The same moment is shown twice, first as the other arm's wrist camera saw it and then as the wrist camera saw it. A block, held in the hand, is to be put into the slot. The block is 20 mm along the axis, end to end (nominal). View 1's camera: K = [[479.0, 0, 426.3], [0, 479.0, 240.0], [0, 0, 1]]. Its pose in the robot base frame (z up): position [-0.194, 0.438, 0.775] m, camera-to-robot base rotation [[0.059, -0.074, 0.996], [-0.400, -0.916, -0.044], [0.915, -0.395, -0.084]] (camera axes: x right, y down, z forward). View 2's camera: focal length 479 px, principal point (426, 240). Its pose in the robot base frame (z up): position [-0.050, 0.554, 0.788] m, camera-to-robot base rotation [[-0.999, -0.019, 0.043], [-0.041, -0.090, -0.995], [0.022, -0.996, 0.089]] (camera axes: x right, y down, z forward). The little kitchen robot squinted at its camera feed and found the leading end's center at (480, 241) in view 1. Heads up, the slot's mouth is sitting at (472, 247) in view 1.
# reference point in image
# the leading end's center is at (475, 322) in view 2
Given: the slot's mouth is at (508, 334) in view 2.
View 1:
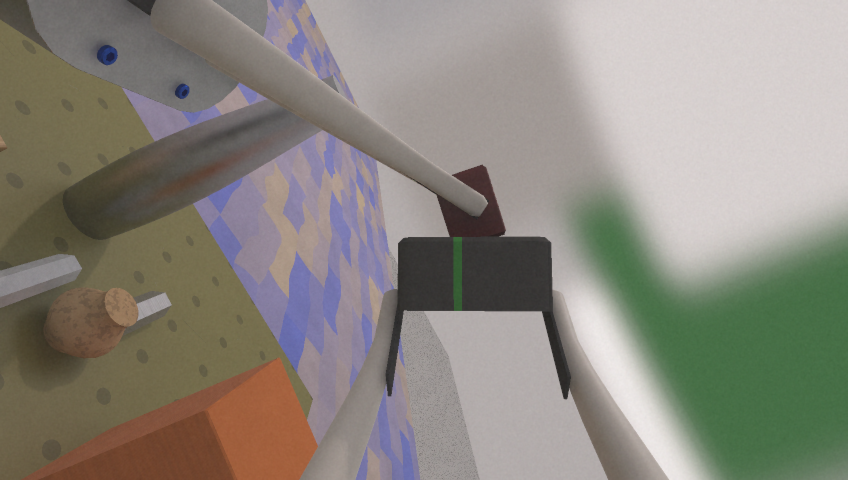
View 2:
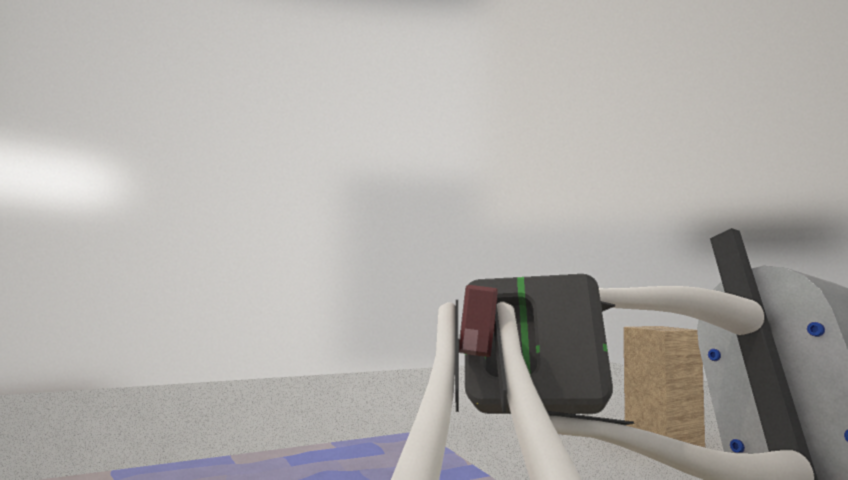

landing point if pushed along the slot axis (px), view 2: (476, 325)

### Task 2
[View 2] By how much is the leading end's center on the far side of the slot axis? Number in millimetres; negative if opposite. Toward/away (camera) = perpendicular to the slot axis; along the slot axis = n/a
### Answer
4.9

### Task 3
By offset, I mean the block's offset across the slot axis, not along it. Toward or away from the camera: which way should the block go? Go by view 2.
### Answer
Toward the camera
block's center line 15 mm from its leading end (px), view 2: (477, 320)
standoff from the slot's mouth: 2.5 mm

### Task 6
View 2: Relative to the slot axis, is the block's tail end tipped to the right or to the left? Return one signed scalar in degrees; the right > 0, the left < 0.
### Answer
3.8

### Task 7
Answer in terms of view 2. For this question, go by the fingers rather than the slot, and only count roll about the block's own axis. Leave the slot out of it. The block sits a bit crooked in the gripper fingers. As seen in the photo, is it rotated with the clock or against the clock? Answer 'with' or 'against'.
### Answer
with

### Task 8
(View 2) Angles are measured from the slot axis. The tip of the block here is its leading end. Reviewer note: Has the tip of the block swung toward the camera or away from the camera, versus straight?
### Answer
The tip has swung 19.2° away from the camera.

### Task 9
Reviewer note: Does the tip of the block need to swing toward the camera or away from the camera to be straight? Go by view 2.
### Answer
The tip needs to swing 19.2° toward the camera.
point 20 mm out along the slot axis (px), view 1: (471, 173)
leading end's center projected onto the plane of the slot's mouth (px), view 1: (480, 250)

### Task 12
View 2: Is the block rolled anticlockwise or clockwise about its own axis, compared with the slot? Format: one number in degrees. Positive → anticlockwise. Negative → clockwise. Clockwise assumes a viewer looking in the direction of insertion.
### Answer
-7.9

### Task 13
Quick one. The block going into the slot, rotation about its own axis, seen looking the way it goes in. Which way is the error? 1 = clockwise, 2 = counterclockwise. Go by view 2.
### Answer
1
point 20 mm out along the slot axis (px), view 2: (502, 307)

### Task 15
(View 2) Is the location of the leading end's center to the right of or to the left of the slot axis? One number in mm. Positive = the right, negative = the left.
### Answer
-7.4

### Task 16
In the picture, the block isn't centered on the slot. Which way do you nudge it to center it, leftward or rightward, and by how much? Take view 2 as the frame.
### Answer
Rightward, 7.4 mm

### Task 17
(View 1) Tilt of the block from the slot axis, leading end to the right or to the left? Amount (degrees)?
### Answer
17.0° right
